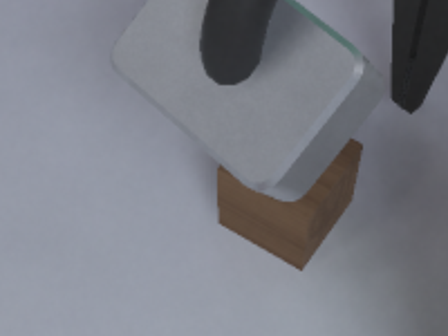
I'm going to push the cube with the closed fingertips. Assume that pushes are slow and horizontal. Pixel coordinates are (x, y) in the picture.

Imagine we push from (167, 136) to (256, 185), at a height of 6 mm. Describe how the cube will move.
It slides along with almost no turn.
